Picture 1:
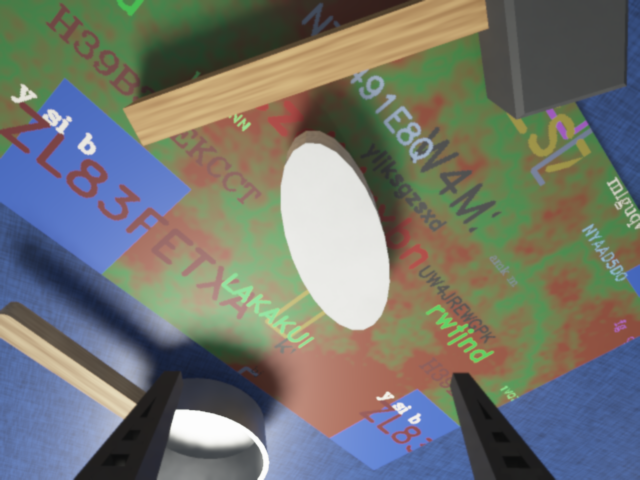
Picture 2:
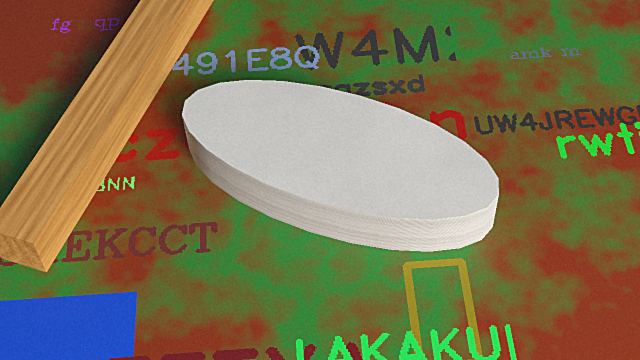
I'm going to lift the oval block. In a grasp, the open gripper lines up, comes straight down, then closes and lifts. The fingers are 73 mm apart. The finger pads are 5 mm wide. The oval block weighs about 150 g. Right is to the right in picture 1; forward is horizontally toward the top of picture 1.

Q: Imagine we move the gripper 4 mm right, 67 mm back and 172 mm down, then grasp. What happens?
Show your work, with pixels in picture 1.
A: Open fingertips: (270, 249) and (377, 250)
Their height above the table: 11 mm
Way in: a finger hits the oval block at (386, 263).
Answer: A finger hits the oval block on the way in.
